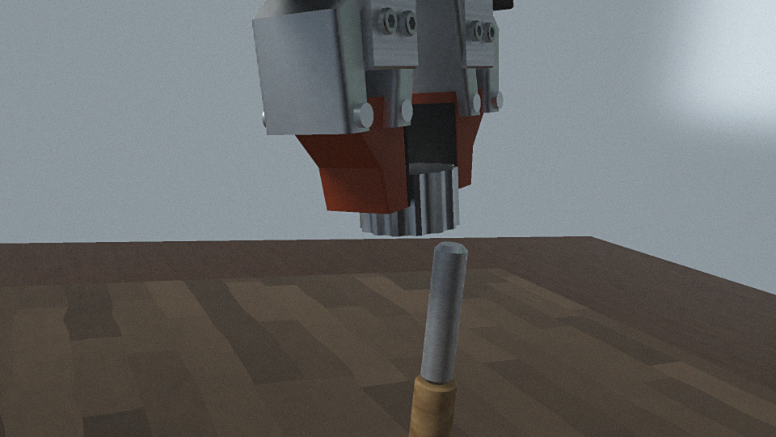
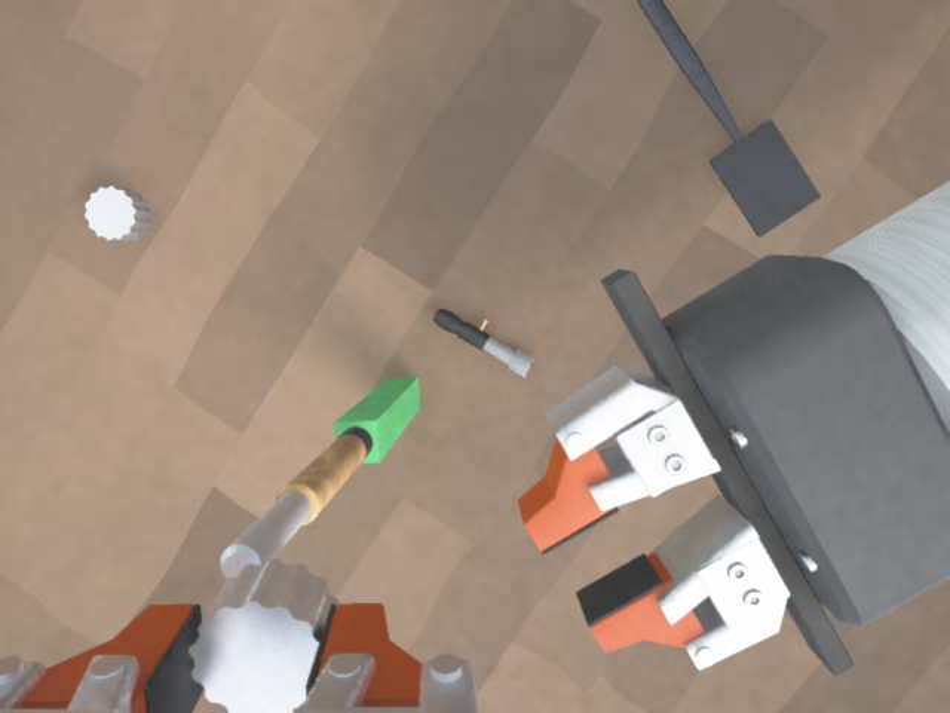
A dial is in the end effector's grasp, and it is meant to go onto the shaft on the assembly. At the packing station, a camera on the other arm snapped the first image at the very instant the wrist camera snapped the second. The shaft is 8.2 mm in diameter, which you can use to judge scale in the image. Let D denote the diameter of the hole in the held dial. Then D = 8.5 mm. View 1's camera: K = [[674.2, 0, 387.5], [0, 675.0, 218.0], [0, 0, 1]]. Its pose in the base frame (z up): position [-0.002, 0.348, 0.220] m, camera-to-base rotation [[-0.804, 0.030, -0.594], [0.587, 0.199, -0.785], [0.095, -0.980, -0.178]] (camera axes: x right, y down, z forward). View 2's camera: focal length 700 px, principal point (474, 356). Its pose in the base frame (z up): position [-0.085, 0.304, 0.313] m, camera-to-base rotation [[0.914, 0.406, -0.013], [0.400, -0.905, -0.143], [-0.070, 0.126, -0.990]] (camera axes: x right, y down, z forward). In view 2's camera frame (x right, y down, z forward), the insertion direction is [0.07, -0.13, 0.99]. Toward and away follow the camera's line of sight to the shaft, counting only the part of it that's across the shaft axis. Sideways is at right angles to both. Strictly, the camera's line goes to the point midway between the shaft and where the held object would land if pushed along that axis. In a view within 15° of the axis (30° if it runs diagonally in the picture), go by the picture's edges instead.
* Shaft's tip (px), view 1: (451, 244)
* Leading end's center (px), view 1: (409, 225)
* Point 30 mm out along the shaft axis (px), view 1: (465, 120)
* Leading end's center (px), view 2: (278, 614)
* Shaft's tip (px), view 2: (237, 567)
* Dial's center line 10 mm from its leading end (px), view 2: (264, 649)
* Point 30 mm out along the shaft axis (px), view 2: (158, 650)
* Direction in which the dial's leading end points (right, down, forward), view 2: [-0.01, -0.25, 0.97]
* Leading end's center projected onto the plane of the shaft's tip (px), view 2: (286, 603)
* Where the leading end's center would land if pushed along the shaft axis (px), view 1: (407, 244)
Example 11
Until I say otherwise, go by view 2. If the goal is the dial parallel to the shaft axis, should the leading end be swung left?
No
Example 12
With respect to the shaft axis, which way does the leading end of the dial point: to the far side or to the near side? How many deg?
Near side, 2 degrees
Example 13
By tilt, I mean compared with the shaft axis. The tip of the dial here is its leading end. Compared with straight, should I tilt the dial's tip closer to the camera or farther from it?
Farther from the camera.
